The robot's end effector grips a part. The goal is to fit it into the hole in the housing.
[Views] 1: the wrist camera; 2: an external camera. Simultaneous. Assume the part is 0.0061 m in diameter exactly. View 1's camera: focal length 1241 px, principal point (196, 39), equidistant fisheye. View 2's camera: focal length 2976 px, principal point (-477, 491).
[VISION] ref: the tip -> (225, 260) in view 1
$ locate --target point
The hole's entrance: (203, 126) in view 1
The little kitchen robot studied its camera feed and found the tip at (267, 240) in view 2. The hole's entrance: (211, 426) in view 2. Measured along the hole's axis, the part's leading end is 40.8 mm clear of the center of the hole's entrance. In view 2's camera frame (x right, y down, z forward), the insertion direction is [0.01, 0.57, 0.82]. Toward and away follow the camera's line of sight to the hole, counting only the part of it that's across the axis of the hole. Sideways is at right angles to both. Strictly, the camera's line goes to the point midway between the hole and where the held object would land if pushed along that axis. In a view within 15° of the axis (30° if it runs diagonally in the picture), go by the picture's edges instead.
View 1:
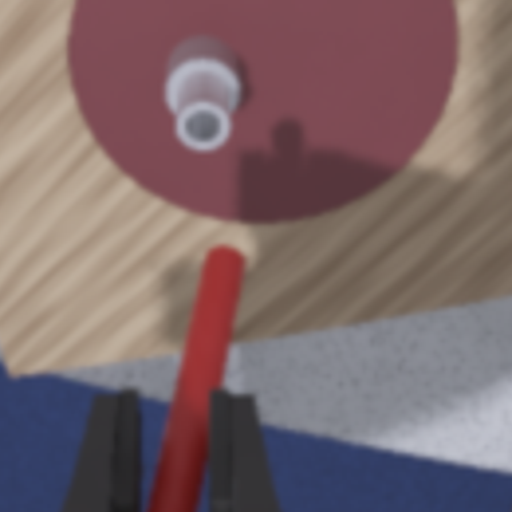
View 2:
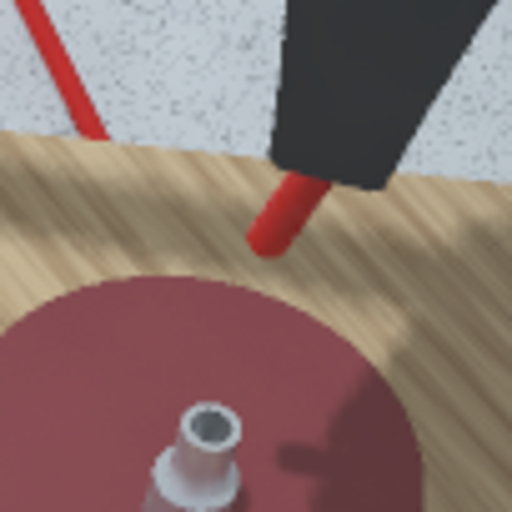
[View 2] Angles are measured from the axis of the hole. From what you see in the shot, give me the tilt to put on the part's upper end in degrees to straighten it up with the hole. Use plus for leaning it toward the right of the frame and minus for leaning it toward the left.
-10°

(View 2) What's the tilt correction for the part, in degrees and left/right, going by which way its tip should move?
10° right

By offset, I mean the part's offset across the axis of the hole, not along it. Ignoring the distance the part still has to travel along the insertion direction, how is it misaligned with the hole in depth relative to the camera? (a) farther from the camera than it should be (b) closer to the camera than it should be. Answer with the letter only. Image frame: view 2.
a

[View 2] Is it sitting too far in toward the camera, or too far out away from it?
Too far out away from it
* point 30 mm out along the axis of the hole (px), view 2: (248, 303)
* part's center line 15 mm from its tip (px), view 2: (303, 188)
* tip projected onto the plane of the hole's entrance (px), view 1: (220, 126)
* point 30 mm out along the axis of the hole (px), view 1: (204, 219)
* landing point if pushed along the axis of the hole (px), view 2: (215, 411)
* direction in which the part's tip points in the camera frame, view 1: [0.16, -0.55, 0.82]

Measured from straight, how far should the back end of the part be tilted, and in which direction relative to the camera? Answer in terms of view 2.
9°, away from the camera

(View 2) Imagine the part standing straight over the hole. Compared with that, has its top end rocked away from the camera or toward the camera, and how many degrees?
Toward the camera, 9 degrees.

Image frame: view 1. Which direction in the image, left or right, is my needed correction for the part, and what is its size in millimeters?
Left, 3.0 mm
